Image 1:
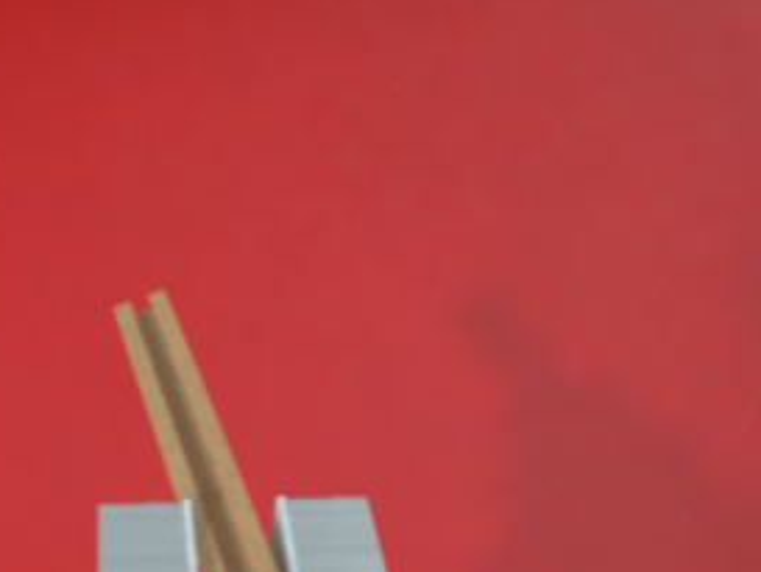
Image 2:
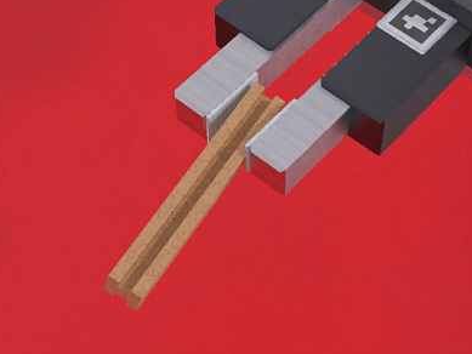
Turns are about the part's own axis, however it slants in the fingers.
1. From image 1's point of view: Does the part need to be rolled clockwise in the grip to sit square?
Yes
